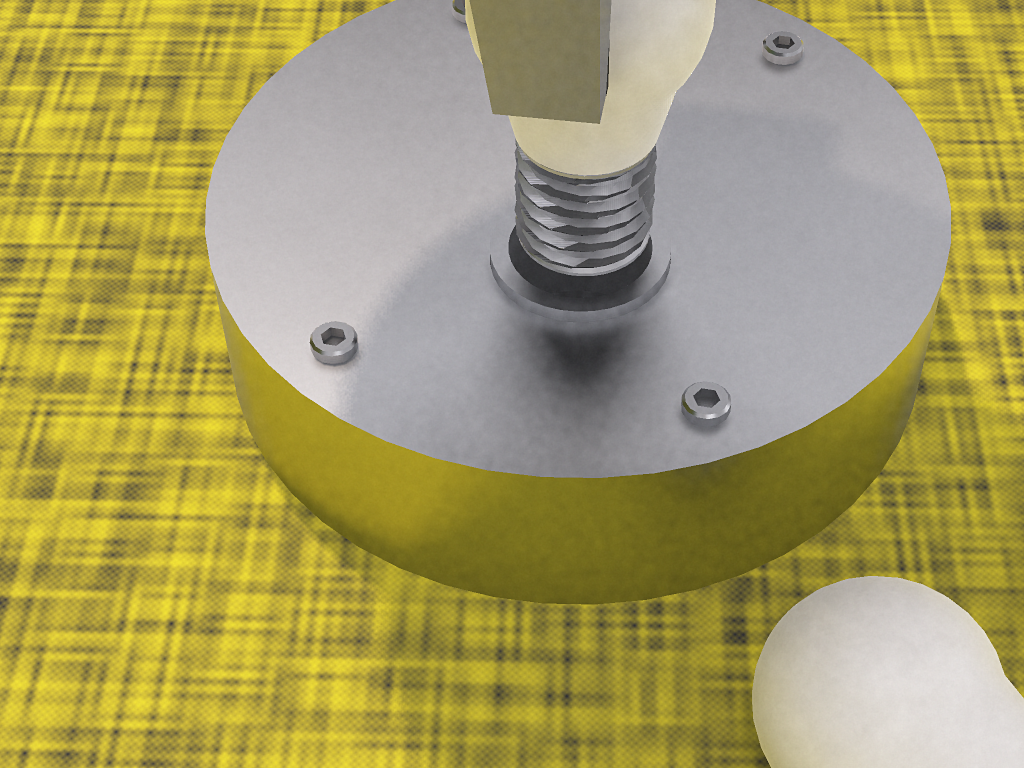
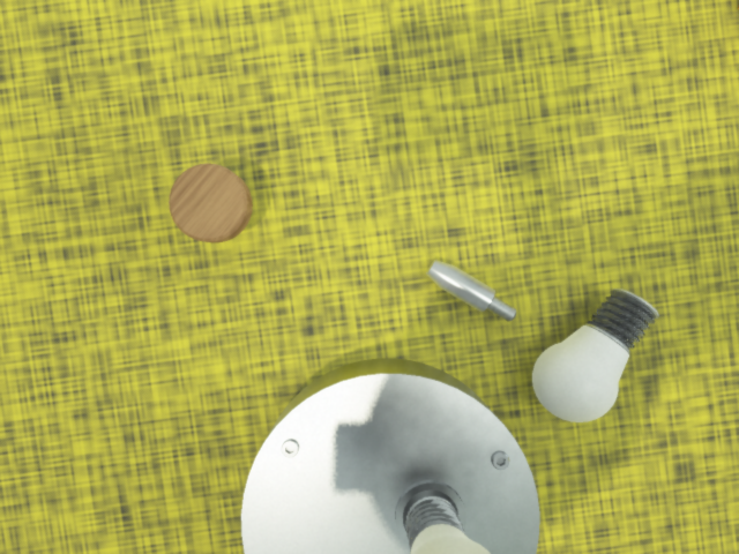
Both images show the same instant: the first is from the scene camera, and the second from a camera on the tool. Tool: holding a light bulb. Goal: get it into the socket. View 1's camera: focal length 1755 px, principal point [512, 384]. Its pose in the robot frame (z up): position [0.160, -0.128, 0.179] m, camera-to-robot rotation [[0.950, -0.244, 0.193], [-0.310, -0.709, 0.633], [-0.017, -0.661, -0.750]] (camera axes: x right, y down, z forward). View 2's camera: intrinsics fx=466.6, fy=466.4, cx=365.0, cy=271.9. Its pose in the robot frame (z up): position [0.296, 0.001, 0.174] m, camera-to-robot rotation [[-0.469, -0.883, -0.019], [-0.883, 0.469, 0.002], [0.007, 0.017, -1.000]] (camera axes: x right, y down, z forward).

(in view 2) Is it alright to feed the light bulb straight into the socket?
Yes. It's lined up and straight, so slide it straight in.

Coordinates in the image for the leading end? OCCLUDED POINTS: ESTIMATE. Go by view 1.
[583, 231]

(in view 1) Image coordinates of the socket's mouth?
[580, 246]

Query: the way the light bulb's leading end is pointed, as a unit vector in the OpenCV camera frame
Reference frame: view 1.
[0.01, 0.66, 0.75]

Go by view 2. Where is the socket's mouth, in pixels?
[430, 518]

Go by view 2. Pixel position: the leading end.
[432, 521]

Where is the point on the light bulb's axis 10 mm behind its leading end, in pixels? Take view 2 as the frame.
[437, 539]

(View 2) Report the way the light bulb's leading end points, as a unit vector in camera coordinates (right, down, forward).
[-0.01, -0.01, 1.00]

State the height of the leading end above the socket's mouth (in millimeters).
2.6

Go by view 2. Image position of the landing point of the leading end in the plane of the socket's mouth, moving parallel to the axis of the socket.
[430, 516]

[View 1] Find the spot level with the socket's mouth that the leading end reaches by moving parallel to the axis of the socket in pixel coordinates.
[583, 246]
